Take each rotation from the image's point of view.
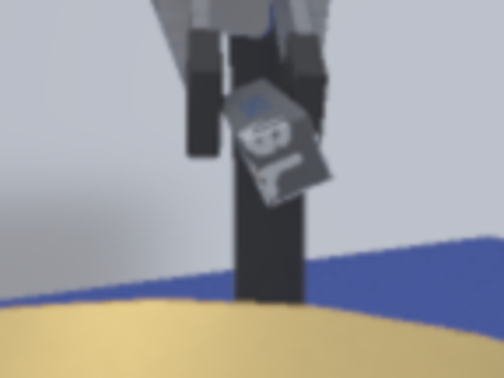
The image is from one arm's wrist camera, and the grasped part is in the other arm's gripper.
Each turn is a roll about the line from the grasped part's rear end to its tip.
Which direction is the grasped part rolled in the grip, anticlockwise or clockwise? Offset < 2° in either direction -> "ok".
anticlockwise
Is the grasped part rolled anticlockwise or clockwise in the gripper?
anticlockwise
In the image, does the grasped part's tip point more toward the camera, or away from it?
toward
